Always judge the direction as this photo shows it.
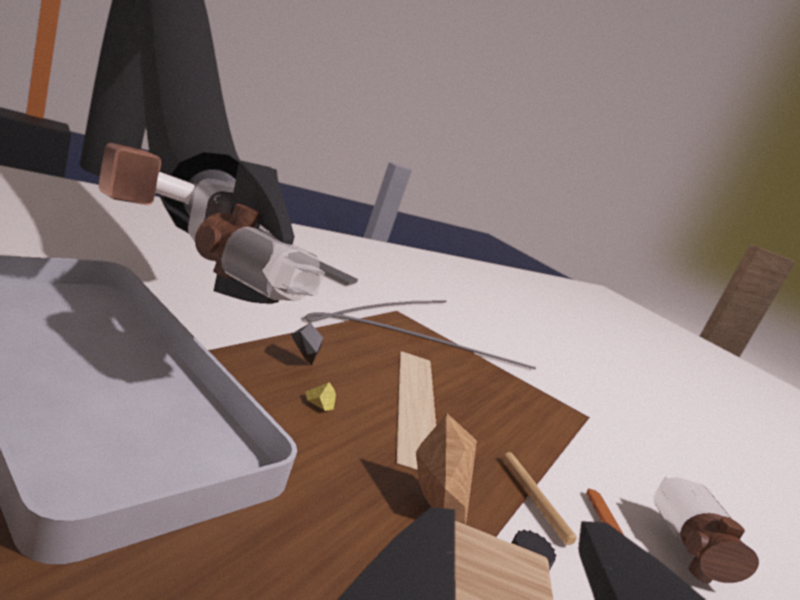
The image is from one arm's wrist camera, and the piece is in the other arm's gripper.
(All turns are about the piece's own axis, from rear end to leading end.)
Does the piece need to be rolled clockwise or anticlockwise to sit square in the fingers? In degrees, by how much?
9° anticlockwise

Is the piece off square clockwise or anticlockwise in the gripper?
clockwise
